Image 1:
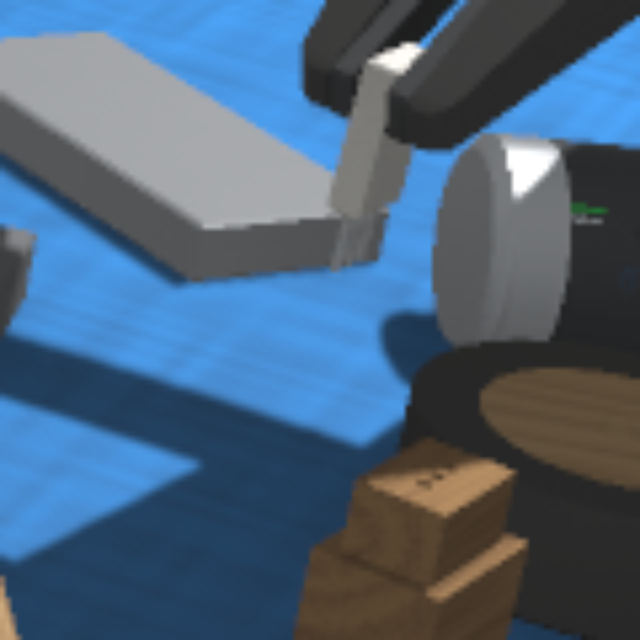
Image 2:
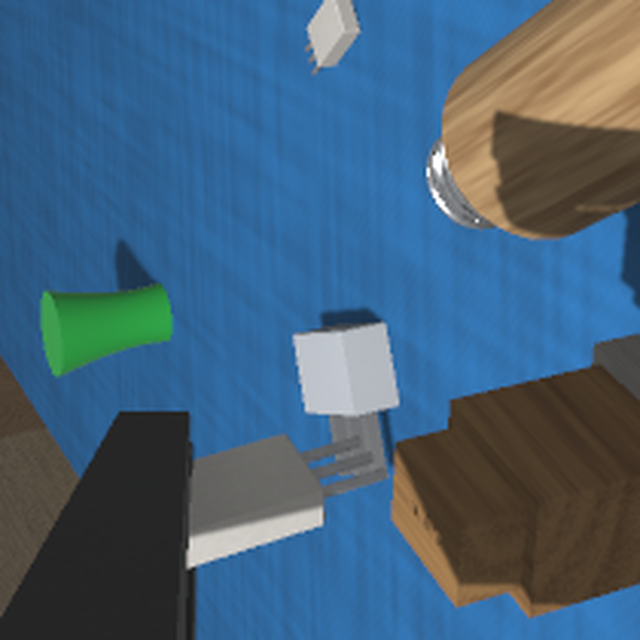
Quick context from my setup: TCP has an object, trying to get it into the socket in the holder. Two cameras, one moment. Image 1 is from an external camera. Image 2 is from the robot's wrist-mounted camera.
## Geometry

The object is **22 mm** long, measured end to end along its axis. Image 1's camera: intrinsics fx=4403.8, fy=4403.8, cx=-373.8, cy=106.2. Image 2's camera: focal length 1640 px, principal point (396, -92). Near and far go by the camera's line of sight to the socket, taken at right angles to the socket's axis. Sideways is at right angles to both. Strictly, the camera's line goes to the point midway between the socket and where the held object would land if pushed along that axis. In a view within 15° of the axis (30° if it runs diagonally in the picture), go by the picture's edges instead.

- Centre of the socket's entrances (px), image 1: (436, 475)
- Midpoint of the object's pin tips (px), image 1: (346, 264)
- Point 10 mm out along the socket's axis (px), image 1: (457, 378)
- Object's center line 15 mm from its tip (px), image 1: (385, 122)
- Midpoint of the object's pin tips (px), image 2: (371, 457)
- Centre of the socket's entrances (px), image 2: (425, 522)
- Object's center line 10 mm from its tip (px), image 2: (266, 489)
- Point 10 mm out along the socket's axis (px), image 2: (334, 547)
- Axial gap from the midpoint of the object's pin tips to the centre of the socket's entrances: 12.2 mm
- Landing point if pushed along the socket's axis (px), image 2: (491, 427)
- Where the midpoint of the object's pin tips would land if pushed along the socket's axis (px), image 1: (323, 378)
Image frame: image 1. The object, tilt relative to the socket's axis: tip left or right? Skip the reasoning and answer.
Left
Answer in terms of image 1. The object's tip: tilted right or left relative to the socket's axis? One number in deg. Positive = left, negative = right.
3
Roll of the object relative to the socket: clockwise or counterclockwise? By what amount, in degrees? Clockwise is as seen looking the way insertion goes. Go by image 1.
0°
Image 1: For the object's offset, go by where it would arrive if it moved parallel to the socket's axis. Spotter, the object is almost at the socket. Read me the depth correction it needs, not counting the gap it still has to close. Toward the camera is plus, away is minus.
+17.2 mm
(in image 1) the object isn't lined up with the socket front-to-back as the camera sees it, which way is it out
back, away from the camera
